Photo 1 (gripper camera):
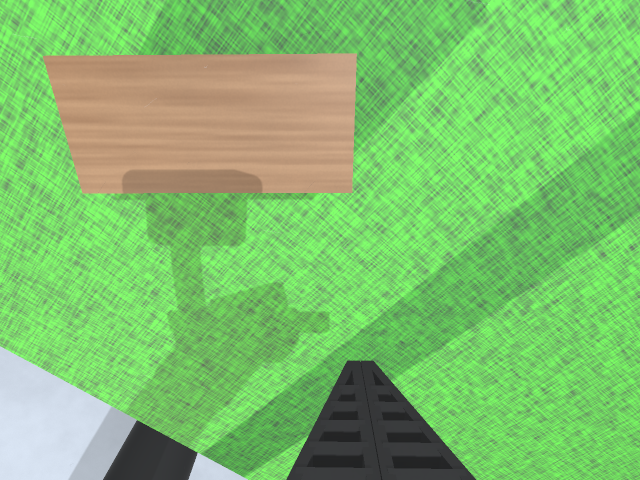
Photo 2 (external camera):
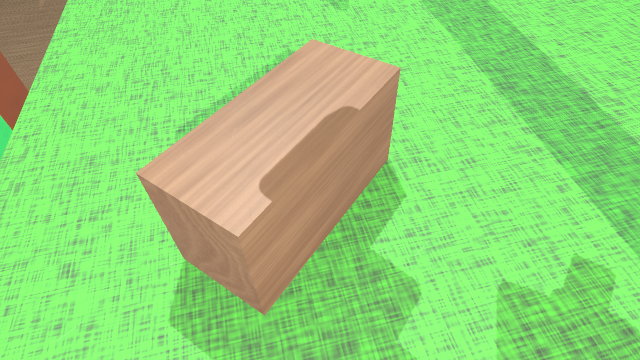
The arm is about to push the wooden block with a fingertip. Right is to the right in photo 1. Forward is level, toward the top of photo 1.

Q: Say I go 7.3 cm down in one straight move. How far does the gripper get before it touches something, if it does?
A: All the way
